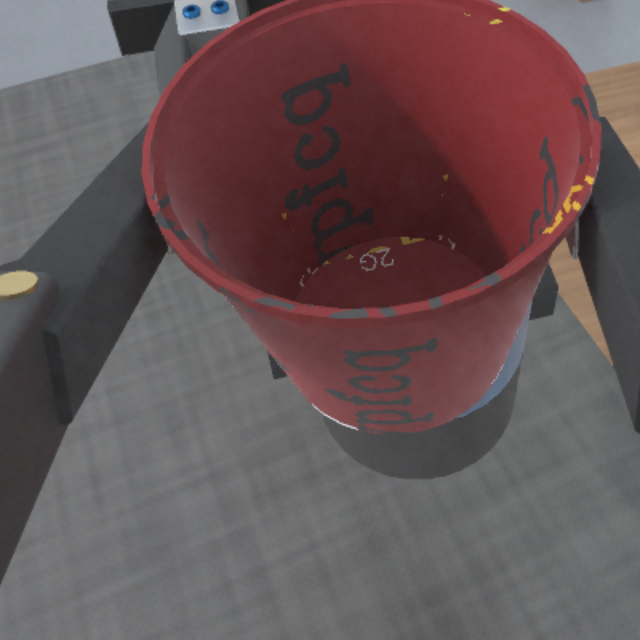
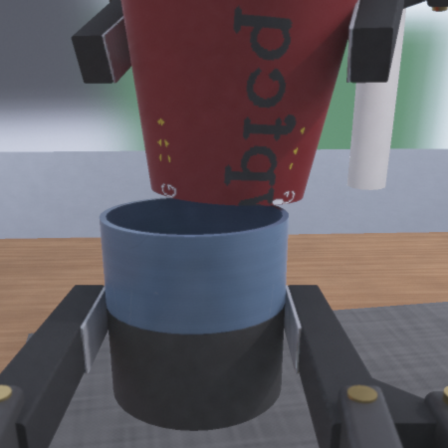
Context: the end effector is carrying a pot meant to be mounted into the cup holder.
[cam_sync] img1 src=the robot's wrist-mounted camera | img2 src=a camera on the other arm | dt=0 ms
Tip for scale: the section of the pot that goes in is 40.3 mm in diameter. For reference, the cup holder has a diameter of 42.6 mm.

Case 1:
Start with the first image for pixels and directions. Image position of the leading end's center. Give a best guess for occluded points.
(395, 326)
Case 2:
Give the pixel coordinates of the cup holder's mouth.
(417, 261)
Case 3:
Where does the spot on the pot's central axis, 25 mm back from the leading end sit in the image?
(385, 242)
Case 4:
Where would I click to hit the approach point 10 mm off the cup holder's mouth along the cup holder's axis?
(417, 228)
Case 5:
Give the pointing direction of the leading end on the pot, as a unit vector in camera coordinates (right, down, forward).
[0.06, 0.67, 0.74]
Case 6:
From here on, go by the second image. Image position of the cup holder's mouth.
(194, 213)
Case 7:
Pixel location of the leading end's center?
(227, 191)
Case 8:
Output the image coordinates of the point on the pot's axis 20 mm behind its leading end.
(232, 112)
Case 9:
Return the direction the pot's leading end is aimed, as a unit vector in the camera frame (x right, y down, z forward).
[-0.06, 0.94, 0.34]
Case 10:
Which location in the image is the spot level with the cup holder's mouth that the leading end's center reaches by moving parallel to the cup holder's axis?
(227, 201)
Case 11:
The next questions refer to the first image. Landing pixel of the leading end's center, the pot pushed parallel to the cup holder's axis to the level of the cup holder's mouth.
(395, 335)
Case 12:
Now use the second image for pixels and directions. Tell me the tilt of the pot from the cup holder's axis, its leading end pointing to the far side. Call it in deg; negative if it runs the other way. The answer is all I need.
-1
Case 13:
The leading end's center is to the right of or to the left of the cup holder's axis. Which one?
Right
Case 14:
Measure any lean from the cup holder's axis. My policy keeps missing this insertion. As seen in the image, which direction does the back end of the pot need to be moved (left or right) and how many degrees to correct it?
Left, 3 degrees
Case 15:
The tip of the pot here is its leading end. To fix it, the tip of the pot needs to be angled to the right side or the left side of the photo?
It needs to be angled to the right side.
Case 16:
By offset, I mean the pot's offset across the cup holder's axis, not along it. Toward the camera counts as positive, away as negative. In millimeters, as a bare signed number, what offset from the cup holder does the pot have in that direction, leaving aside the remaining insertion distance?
-14.7
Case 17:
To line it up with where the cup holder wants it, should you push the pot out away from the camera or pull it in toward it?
Pull in
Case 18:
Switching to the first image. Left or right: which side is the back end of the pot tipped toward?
Left
